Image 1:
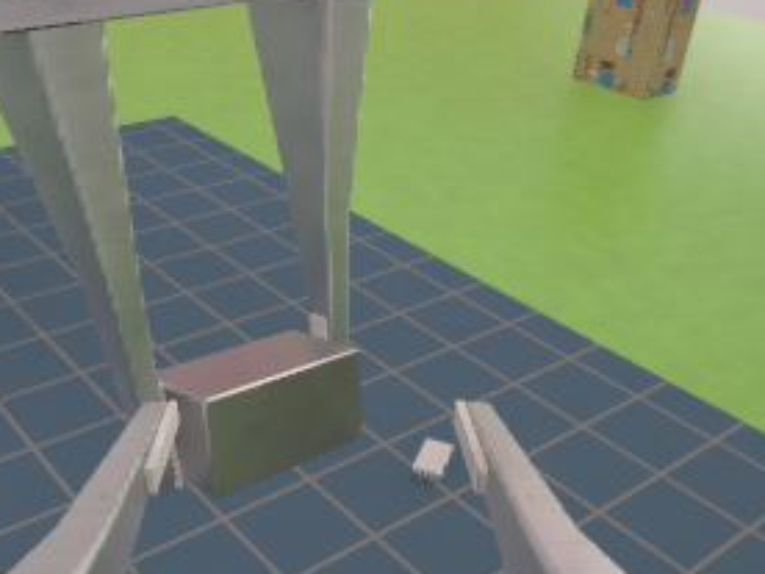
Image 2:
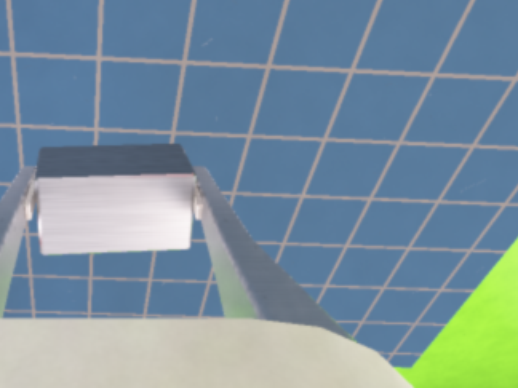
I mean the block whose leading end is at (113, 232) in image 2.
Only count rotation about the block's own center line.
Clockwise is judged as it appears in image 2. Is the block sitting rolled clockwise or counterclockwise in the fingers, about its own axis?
counterclockwise
